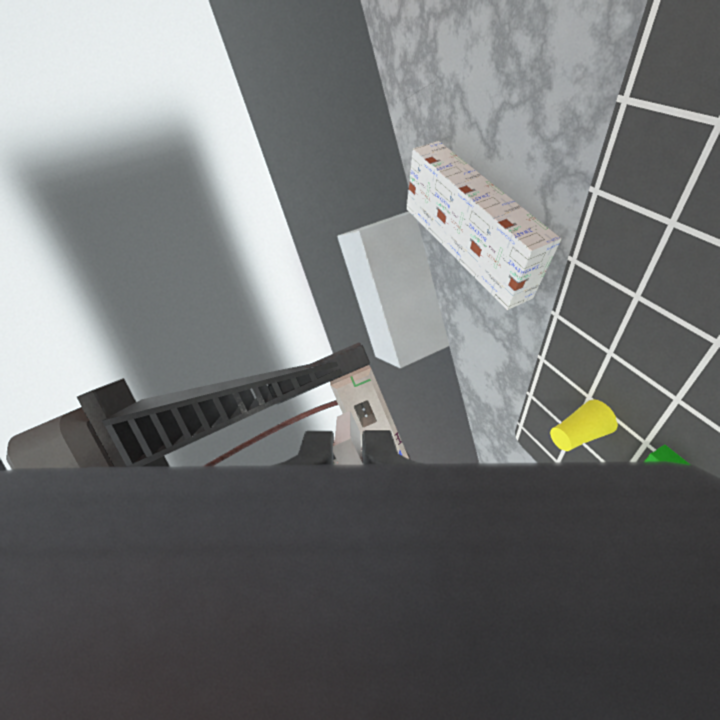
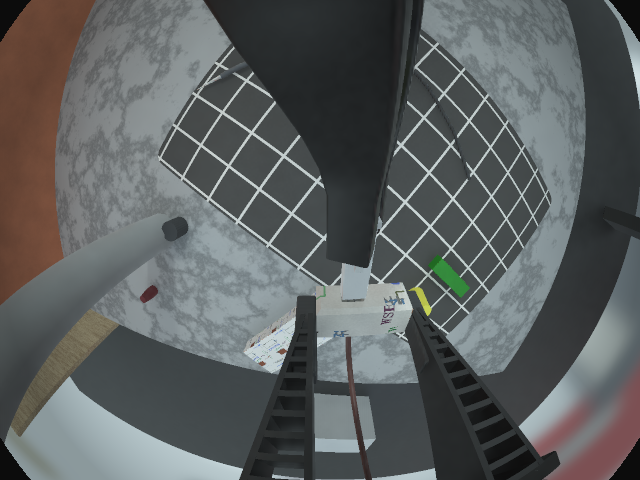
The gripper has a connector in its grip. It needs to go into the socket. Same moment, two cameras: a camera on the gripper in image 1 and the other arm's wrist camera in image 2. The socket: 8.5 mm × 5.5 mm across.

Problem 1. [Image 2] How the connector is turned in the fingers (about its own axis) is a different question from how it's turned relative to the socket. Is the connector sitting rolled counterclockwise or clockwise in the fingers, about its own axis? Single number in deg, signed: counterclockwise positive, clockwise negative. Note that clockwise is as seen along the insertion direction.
24
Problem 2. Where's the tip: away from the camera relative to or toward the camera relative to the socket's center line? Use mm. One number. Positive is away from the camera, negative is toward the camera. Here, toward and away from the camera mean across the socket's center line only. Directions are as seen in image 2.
-6
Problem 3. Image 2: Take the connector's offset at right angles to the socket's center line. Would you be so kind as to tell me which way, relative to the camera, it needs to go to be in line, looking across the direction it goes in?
Away from the camera
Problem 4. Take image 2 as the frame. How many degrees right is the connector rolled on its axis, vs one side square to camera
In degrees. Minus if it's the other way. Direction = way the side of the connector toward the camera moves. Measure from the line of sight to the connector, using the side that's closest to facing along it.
14
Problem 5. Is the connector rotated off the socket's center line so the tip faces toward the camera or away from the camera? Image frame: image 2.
away
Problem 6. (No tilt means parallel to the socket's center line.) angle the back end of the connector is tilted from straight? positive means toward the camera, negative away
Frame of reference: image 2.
+3°
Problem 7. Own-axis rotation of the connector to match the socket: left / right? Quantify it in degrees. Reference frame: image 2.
1° left
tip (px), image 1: (348, 424)
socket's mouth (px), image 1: (365, 413)
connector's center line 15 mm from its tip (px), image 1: (348, 440)
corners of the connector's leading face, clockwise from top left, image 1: (335, 416), (350, 410), (360, 432), (346, 438)
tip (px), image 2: (352, 294)
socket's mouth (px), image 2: (352, 296)
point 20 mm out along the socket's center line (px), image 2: (357, 252)
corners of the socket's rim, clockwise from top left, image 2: (340, 291), (362, 290), (364, 301), (341, 302)
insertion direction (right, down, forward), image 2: [0.01, 0.84, 0.54]
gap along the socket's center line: 8 mm
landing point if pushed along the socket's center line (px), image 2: (351, 309)
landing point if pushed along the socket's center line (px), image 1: (347, 417)
